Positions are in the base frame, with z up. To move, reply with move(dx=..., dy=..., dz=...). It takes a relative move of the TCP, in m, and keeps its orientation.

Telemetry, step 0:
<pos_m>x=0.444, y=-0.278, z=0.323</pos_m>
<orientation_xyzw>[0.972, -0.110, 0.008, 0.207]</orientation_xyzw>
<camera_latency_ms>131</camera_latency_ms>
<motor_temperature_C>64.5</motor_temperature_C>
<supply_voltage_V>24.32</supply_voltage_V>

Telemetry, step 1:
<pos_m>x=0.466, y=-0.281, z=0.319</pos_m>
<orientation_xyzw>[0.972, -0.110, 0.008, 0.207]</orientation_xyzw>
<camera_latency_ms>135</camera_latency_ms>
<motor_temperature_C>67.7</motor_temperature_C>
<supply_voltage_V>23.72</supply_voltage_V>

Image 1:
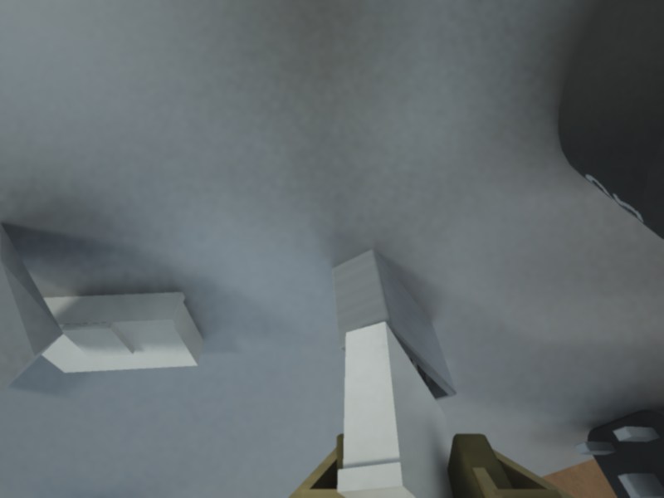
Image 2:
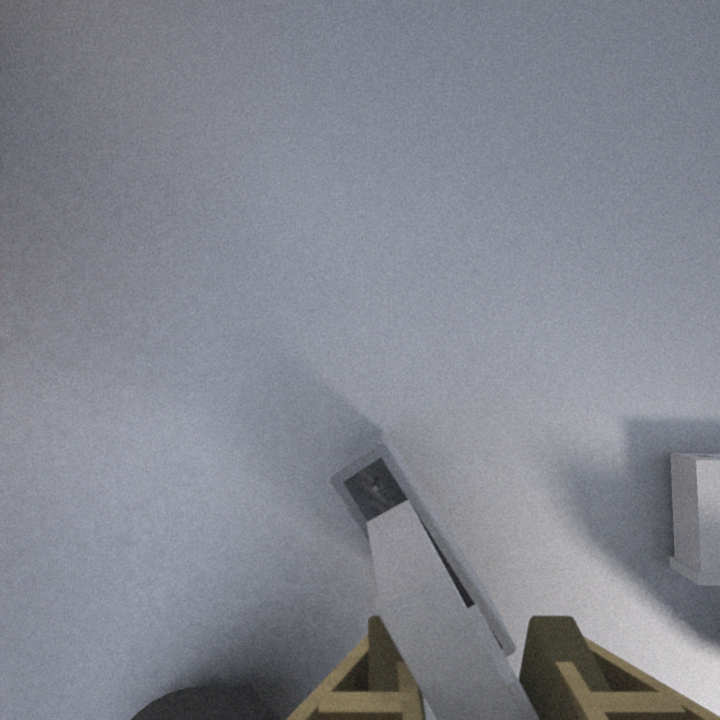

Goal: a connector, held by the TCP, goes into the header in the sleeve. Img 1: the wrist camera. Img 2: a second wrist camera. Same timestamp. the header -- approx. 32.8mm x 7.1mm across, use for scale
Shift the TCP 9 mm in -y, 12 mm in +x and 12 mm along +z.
move(dx=0.012, dy=-0.009, dz=0.012)
